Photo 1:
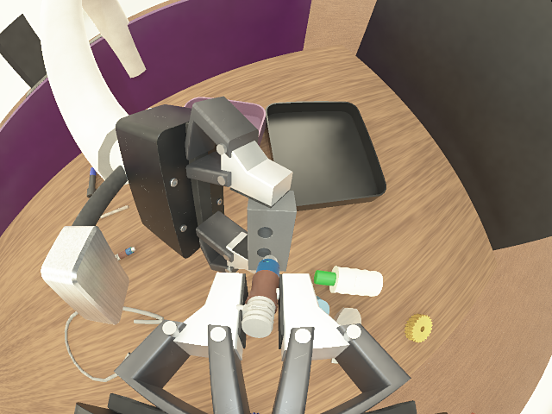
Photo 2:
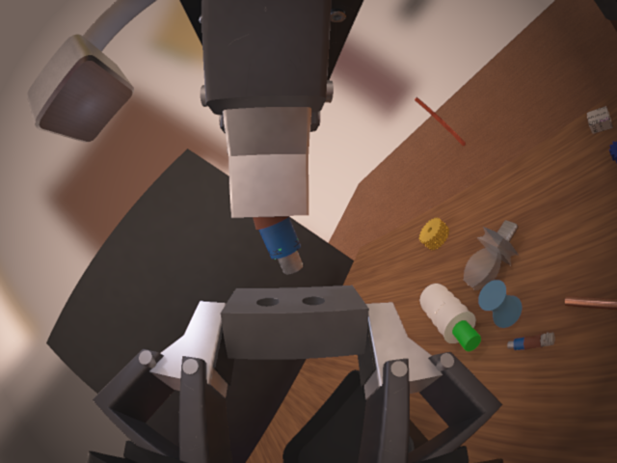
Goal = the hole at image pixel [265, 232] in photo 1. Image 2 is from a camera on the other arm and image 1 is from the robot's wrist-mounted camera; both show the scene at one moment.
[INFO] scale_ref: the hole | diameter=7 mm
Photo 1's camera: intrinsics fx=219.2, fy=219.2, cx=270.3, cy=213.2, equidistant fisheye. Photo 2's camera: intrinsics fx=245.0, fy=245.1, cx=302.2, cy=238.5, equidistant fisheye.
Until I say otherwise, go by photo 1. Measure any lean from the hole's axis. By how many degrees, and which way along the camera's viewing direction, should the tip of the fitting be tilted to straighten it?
20.5° toward the camera
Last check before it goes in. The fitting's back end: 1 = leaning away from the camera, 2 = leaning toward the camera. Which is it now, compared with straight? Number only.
2
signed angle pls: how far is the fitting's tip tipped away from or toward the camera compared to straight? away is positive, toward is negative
+20.5°
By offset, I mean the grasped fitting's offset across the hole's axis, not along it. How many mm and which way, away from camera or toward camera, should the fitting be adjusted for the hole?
8 mm toward the camera.
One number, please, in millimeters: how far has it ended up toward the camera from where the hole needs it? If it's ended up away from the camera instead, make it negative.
-8 mm
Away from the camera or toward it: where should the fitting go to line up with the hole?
Toward it
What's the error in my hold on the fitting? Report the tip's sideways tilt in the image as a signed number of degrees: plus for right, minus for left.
5.8°
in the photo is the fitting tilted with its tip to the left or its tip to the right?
right
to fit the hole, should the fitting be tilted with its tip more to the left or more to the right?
left
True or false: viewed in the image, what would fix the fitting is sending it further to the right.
False
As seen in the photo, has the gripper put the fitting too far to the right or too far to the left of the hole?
It has put it too far to the right.
